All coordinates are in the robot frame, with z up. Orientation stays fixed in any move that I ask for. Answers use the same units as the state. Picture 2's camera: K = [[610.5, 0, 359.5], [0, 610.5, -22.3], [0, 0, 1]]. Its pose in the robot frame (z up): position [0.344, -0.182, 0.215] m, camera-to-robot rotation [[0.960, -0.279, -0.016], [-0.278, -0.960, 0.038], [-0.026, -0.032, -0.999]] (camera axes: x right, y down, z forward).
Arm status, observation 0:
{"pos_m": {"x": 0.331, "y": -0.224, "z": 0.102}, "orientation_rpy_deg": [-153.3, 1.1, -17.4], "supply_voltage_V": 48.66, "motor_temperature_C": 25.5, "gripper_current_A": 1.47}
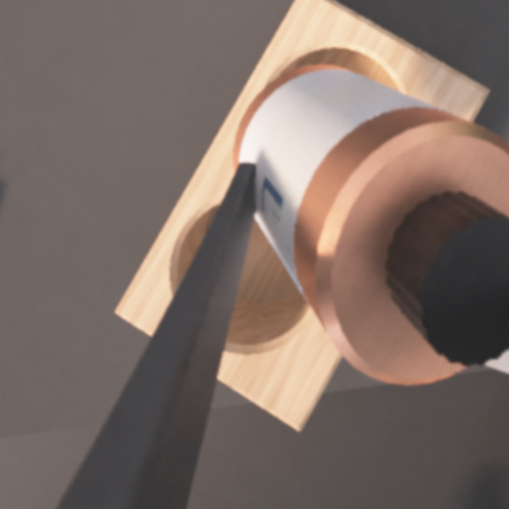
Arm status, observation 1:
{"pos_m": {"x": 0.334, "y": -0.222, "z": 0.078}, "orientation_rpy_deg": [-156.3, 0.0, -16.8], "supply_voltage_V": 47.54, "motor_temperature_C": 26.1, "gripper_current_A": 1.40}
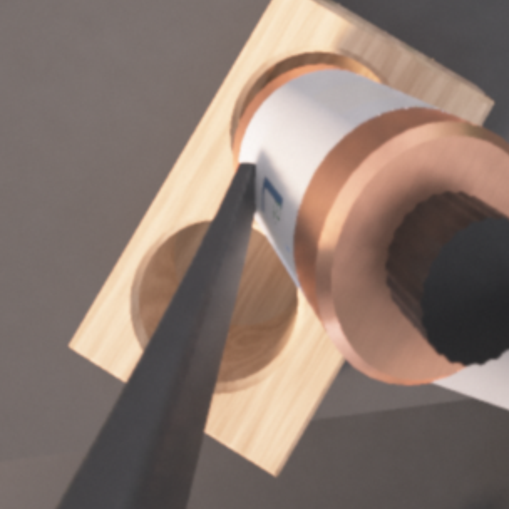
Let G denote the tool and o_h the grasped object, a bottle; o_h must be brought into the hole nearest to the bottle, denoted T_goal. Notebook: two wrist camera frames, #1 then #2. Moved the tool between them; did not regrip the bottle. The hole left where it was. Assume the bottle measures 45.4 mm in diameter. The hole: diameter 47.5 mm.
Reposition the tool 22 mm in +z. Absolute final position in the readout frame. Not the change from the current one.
{"x": 0.334, "y": -0.222, "z": 0.100}
